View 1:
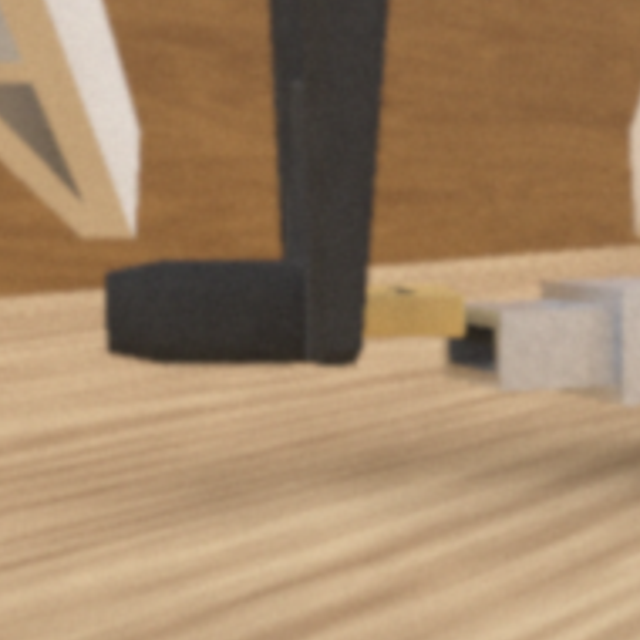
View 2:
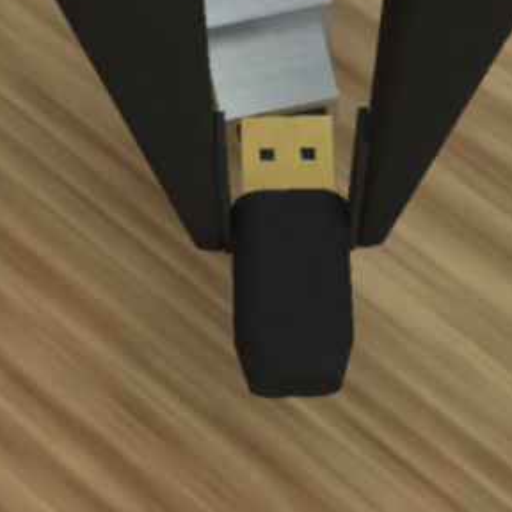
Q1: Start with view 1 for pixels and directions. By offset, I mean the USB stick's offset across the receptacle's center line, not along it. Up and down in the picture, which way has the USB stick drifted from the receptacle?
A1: Up
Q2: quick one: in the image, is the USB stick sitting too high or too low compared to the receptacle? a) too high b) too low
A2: a
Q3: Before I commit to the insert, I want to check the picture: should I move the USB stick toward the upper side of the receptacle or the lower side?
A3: Move it toward the lower side in the picture.
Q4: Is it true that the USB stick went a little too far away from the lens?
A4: No
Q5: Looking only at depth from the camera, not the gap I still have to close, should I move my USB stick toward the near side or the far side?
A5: Toward the far side.
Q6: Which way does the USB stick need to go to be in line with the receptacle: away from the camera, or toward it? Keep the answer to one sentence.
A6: It needs to go away from the camera.
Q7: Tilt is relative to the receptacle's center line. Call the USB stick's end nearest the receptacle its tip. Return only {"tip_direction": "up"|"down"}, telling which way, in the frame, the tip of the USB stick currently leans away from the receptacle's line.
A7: {"tip_direction": "down"}
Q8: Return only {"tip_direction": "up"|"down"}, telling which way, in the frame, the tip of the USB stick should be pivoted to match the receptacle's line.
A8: {"tip_direction": "up"}
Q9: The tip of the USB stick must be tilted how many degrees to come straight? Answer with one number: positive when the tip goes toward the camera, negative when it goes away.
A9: -10°
